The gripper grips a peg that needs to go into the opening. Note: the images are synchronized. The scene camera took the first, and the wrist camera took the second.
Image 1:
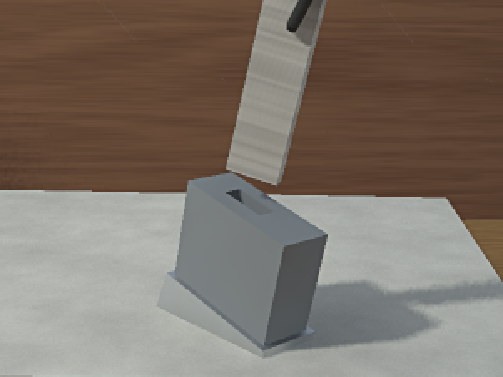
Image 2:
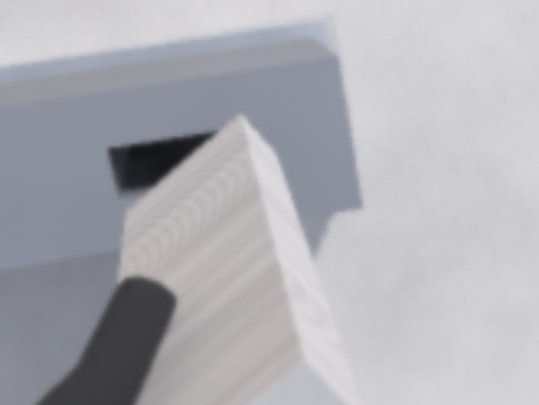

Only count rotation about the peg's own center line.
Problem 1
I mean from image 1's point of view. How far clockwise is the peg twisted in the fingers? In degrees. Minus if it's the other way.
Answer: 8

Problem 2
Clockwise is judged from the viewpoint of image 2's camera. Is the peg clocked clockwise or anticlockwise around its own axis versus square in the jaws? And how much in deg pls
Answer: 8 deg clockwise

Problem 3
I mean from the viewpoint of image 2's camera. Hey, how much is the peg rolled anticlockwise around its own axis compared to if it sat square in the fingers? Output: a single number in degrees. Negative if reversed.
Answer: -8

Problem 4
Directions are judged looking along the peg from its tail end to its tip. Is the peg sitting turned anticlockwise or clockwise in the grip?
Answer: Clockwise

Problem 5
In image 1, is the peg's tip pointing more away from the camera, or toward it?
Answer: Away
